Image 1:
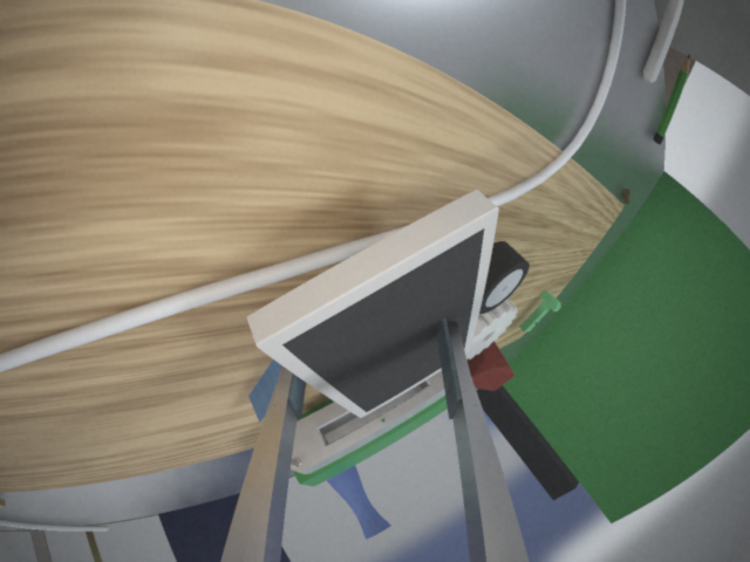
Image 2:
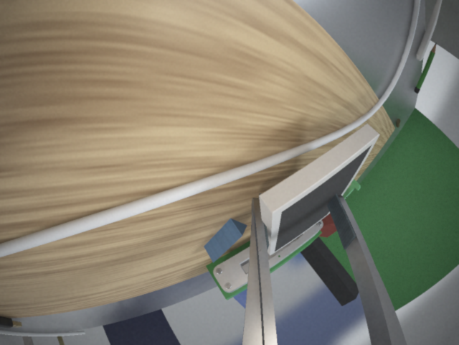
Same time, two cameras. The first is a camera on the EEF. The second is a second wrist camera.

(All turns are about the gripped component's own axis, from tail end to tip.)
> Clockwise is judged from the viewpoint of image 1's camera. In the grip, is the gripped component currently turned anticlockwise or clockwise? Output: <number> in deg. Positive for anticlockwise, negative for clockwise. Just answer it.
29
